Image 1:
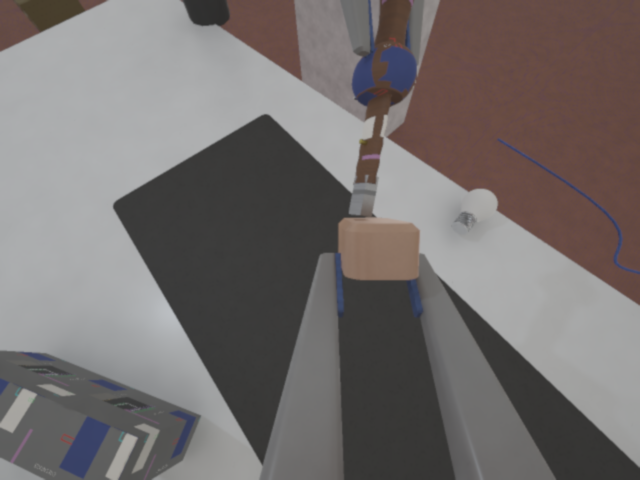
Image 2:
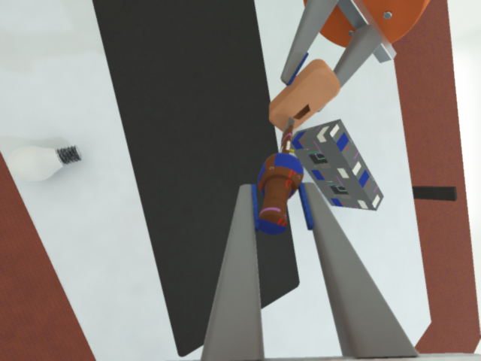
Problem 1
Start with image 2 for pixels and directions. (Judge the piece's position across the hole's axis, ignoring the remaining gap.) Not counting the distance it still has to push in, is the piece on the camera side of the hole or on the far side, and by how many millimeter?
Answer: On the far side, 5.5 mm.
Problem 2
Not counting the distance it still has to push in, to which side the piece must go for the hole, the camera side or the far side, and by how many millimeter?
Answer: To the camera side, 5.5 mm.
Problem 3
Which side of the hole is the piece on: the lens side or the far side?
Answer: the far side
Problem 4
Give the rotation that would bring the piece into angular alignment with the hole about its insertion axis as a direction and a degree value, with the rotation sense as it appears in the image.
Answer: clockwise 26 deg
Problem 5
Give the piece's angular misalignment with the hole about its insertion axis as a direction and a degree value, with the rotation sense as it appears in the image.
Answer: anticlockwise 26 deg
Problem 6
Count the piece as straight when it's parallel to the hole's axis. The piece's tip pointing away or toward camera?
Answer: away
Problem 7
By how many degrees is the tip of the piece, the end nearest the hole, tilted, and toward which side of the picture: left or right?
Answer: 8° to the right
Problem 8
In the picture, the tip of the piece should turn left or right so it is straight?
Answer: left
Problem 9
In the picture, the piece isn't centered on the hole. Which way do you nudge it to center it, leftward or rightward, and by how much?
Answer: Rightward, 9.2 mm
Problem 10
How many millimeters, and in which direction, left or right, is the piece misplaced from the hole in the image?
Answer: 9.2 mm, left
